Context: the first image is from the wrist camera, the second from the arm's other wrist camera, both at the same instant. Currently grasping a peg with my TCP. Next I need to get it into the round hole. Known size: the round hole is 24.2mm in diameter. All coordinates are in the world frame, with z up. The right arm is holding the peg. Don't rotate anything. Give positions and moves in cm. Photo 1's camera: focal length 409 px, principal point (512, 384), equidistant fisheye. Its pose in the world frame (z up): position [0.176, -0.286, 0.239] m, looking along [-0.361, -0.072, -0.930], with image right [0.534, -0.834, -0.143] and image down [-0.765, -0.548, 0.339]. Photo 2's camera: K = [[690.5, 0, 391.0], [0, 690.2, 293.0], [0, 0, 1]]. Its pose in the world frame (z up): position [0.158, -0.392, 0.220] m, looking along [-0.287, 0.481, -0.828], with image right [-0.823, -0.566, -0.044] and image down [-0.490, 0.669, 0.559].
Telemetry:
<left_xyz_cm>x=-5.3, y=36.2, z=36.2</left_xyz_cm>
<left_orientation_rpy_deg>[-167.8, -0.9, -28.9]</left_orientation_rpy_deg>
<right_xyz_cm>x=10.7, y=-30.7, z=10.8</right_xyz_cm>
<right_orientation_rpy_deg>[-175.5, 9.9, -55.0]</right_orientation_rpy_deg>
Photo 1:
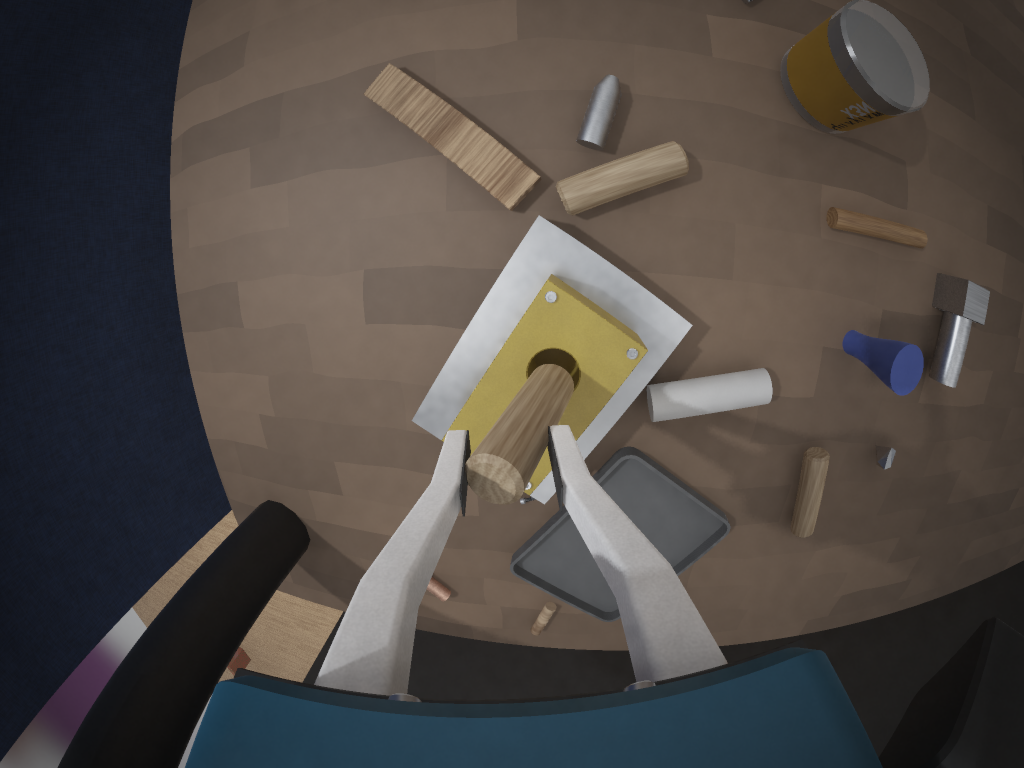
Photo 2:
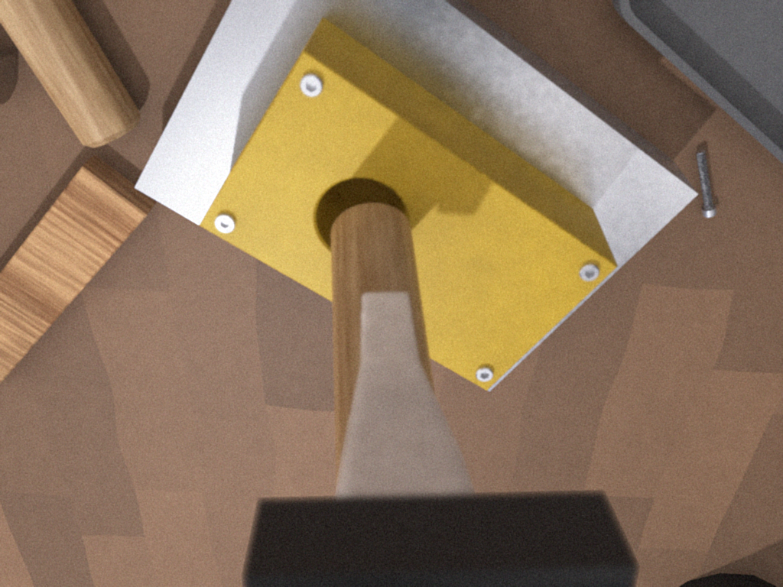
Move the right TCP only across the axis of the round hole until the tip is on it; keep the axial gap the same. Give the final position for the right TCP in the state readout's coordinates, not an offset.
x=10.9, y=-30.5, z=10.8
